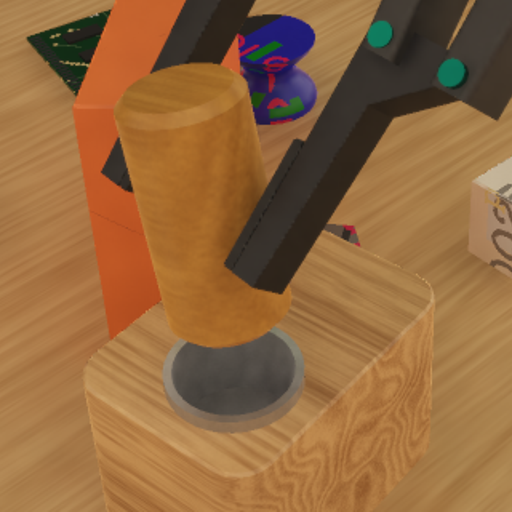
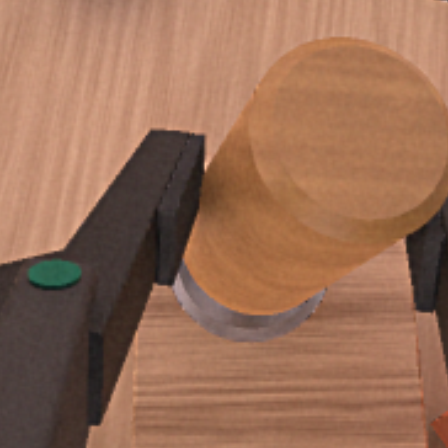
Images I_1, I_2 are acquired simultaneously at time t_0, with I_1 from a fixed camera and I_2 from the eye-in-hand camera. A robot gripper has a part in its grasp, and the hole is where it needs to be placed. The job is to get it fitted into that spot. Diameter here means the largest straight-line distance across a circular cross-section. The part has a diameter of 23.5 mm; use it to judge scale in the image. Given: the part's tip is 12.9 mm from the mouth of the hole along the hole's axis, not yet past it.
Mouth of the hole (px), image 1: (233, 368)
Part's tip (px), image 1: (231, 315)
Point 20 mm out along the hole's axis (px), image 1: (226, 290)
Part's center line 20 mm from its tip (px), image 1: (210, 224)
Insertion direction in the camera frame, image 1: [0.06, 0.82, 0.58]
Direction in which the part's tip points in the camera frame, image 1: [0.19, 0.88, 0.43]
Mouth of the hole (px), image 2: (249, 255)
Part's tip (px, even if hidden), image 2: (254, 239)
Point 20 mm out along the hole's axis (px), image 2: (254, 218)
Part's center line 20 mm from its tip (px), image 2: (290, 202)
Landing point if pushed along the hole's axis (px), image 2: (251, 261)
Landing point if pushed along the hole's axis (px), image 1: (235, 364)
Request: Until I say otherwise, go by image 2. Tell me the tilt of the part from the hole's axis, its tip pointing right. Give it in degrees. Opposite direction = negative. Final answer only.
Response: -12
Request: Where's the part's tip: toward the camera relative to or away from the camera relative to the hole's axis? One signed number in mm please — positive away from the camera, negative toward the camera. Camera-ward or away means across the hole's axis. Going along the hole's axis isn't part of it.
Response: -1.0
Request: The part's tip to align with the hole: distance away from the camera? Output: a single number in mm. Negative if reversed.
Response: 1.0
